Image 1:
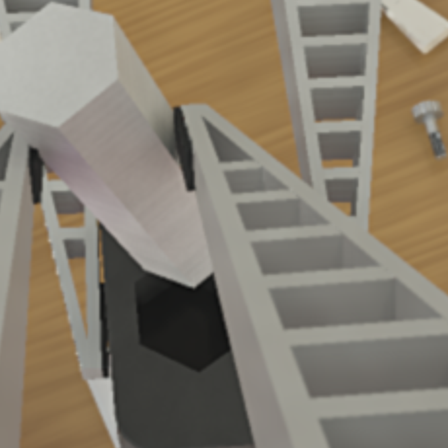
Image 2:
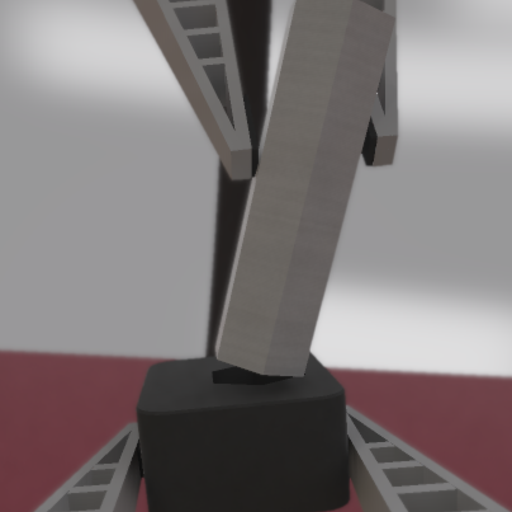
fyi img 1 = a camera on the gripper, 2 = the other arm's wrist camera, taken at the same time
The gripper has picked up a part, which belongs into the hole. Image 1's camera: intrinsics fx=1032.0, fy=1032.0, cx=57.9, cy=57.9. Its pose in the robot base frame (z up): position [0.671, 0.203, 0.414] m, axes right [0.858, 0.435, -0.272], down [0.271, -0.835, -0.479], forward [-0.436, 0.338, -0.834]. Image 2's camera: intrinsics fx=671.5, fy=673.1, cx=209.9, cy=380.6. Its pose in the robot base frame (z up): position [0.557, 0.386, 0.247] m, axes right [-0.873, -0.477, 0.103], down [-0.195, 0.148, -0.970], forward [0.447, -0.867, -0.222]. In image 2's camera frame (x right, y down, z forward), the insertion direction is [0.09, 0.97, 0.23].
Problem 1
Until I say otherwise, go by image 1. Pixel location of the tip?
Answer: (187, 235)
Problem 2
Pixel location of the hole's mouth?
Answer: (191, 309)
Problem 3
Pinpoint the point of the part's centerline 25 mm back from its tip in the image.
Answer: (148, 184)
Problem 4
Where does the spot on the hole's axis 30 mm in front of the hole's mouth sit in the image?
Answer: (196, 255)
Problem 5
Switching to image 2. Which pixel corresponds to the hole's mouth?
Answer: (257, 372)
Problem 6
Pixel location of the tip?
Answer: (258, 362)
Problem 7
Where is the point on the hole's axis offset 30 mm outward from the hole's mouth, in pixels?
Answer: (247, 244)
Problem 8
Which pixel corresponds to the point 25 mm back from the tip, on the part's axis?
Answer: (285, 247)
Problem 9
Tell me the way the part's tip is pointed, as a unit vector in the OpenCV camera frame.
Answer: [-0.21, 0.94, 0.26]
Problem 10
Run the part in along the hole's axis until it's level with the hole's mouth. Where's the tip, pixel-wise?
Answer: (259, 386)
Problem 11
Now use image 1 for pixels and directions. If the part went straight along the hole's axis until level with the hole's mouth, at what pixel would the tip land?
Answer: (186, 245)
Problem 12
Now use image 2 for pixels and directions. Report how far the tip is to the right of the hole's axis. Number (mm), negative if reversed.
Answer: 0.4
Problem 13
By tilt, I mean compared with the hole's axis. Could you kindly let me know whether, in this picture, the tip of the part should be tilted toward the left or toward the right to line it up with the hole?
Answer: The tip should be tilted toward the right.
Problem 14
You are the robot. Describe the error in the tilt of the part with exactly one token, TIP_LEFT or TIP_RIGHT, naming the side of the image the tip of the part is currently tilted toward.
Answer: TIP_LEFT
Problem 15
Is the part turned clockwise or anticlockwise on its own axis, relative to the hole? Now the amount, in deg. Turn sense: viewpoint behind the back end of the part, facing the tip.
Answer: 0°
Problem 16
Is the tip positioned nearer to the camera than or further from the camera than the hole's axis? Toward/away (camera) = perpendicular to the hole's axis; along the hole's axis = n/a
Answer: nearer
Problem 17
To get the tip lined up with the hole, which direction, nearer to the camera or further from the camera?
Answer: further
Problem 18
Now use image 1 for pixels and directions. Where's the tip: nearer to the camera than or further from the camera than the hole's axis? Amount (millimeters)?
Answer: 13.0 mm further
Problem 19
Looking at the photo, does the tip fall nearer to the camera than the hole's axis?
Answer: no
